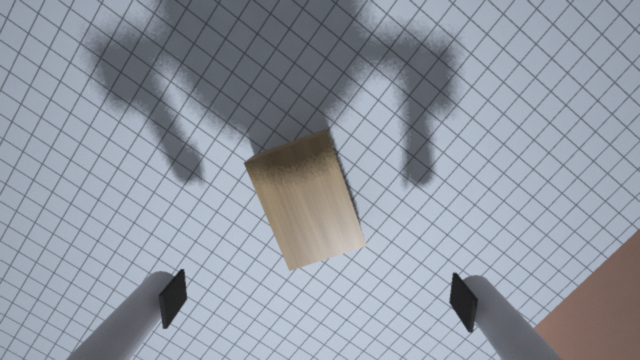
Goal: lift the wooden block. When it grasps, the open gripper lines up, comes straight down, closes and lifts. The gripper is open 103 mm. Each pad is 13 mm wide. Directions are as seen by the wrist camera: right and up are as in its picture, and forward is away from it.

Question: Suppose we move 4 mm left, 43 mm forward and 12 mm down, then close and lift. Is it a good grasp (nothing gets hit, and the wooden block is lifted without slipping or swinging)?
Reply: No.

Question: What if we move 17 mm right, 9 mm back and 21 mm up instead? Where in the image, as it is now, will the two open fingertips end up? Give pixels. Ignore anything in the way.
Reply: (223, 233) and (508, 237)
